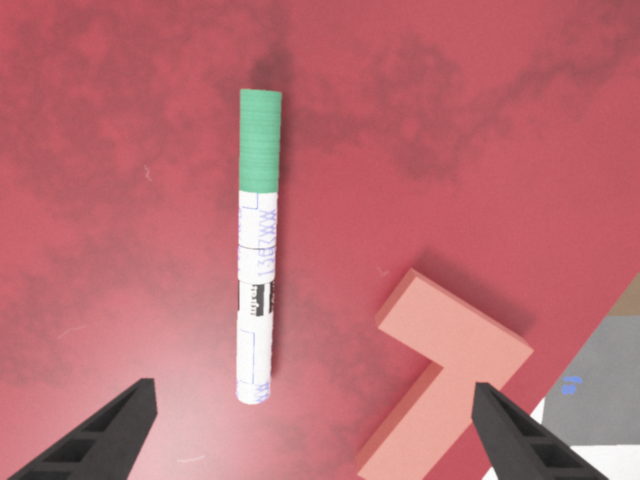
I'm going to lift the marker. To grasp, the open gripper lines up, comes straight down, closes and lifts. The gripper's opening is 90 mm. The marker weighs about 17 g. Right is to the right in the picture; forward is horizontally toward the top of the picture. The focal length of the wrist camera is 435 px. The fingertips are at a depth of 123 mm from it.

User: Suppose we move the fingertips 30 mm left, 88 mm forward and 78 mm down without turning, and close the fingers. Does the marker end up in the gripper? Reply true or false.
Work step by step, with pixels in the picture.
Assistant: Open fingertips: [129, 86] and [353, 90]
Their height above the table: 7 mm
Way in: clear.
The fingers overlap it by 9 mm from their tips.
Width at the pads: 15 mm
Once gripped, the pads press on it head-on.
Weight: about 17 g
Center of mass: [256, 256], 68 mm horizontally from the middle of where it's gripped
The pads can hold that.
Answer: true

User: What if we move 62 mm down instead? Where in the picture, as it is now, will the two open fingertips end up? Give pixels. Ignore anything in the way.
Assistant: [209, 305] and [423, 307]
